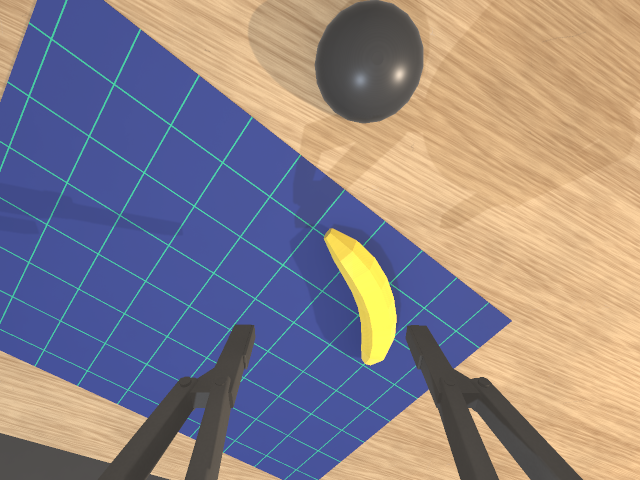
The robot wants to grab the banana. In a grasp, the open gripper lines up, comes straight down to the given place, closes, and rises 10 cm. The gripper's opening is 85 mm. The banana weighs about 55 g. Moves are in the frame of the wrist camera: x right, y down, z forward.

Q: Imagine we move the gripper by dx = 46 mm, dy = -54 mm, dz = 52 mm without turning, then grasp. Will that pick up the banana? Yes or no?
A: No
